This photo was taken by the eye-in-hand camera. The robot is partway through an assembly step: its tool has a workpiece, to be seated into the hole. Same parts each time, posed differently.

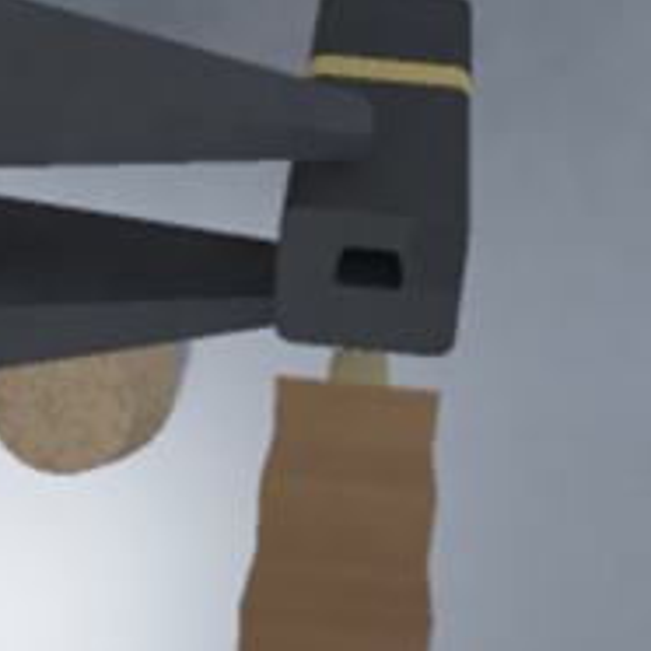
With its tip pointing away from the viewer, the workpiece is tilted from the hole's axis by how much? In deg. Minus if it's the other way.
0

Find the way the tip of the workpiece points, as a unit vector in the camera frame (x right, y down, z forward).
[0.08, -0.59, 0.80]

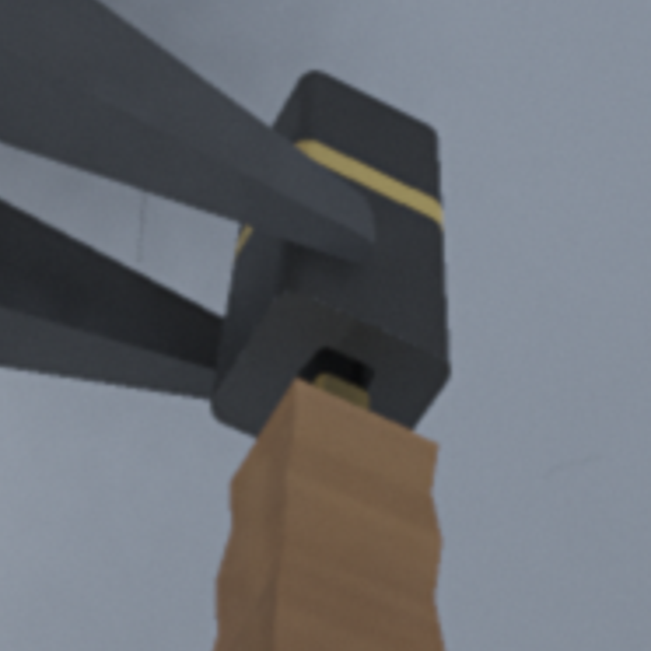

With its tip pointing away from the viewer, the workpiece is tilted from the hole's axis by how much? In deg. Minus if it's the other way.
0

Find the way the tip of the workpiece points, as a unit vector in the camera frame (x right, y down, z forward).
[0.04, -0.52, 0.85]

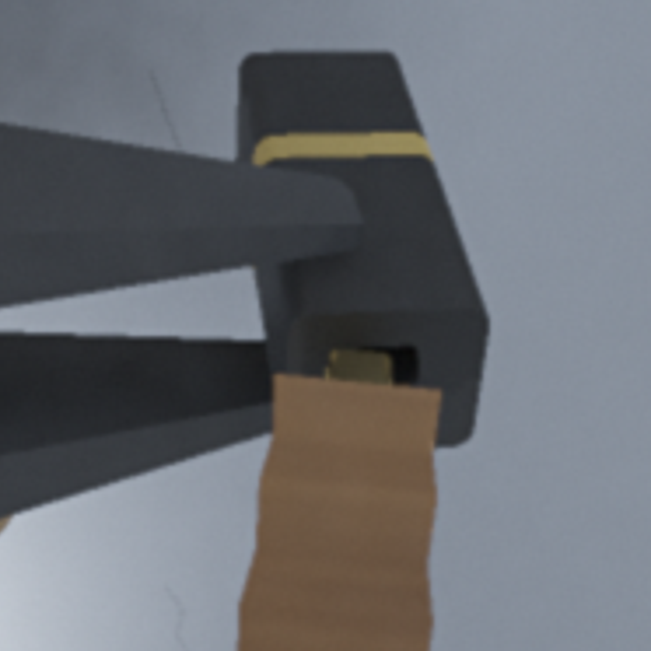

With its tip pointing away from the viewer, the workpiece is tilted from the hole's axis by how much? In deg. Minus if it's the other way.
+3

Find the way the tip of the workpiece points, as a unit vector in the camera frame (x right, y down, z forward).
[0.08, -0.59, 0.80]

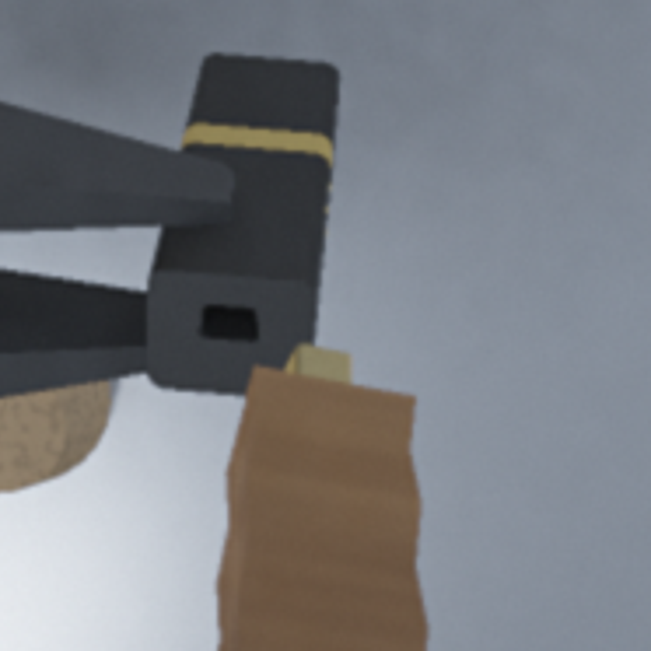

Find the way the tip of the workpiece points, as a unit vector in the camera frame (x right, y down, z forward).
[0.02, -0.59, 0.80]

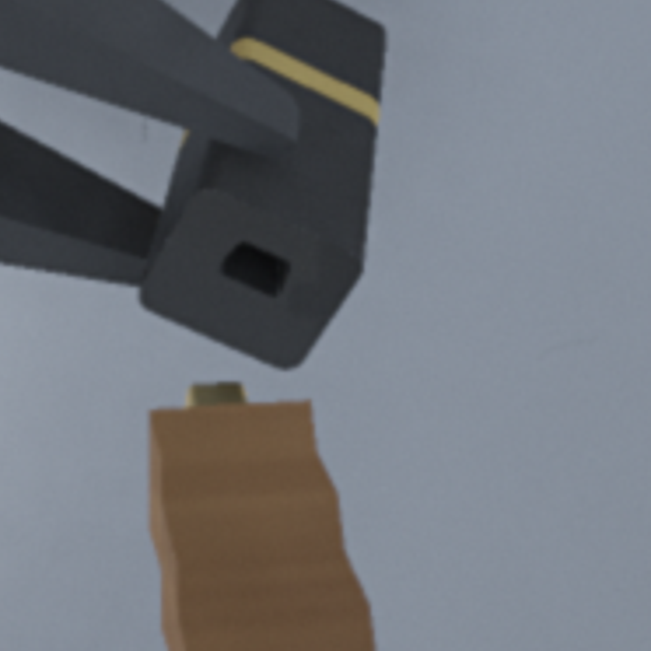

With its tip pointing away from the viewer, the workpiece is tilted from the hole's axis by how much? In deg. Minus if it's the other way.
+7

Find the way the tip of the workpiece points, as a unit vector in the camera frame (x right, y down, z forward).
[-0.17, -0.51, 0.84]

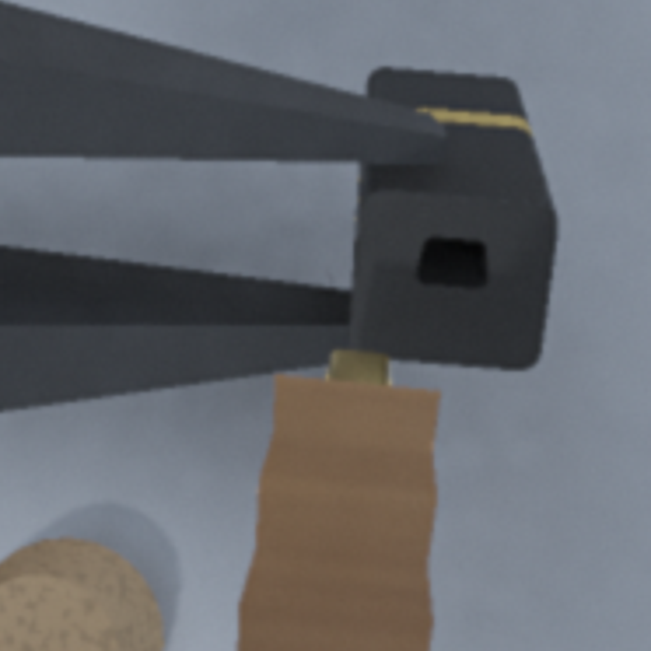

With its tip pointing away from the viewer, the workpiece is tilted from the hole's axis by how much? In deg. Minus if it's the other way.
-15

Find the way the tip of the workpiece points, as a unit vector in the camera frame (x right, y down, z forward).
[0.08, -0.59, 0.80]

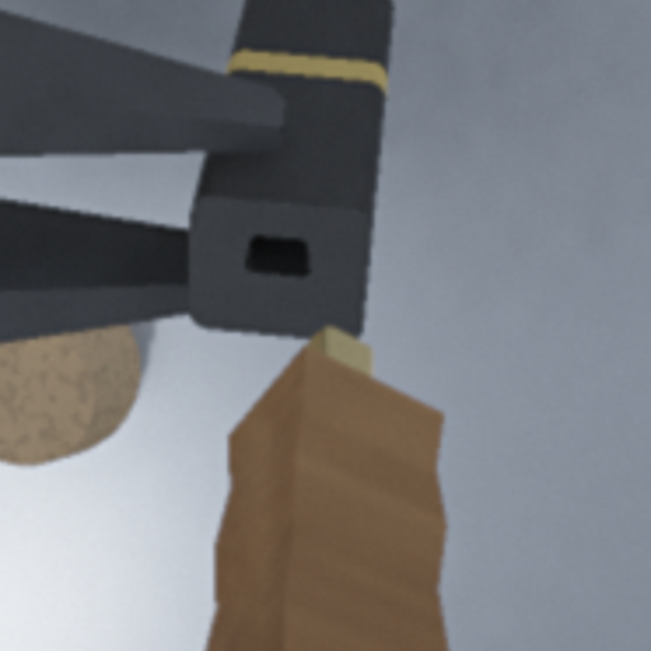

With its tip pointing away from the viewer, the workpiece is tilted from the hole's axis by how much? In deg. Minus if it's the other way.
-2

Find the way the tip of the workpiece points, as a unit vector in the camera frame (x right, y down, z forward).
[0.05, -0.63, 0.78]
